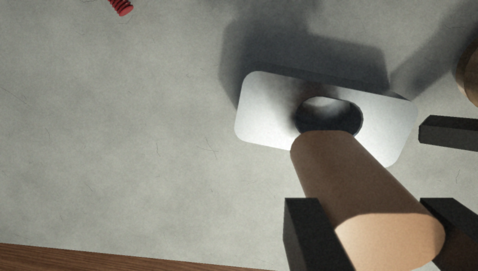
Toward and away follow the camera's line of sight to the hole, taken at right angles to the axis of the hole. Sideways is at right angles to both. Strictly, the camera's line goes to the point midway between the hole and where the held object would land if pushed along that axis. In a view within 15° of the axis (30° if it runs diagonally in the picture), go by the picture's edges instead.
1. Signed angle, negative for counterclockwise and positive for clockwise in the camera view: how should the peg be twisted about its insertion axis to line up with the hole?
11°
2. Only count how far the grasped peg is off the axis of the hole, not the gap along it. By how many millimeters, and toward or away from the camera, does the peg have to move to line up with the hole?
8.5 mm toward the camera.
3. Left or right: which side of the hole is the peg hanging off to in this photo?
left
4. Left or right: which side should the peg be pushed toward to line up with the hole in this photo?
right
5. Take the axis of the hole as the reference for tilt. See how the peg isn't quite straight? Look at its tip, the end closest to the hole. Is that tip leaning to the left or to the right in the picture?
Left
